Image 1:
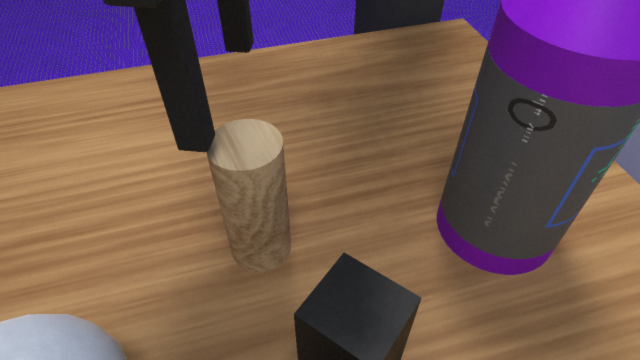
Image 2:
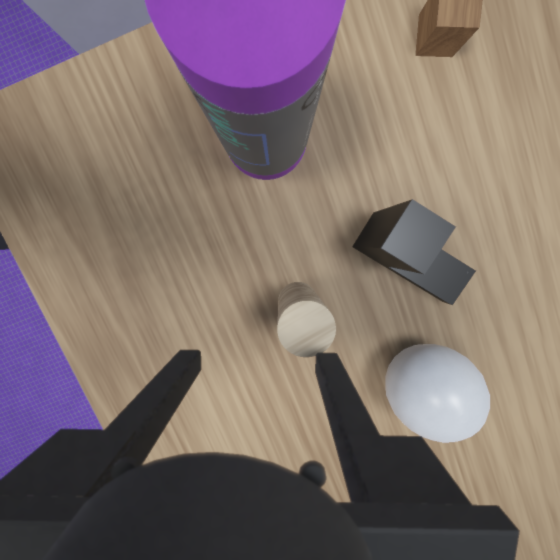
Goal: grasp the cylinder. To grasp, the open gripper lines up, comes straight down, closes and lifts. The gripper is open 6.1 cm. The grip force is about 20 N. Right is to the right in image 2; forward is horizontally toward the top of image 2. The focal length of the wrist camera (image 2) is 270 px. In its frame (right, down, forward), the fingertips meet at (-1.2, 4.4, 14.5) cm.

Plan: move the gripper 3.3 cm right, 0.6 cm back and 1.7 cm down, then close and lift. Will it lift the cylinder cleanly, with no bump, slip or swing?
No.
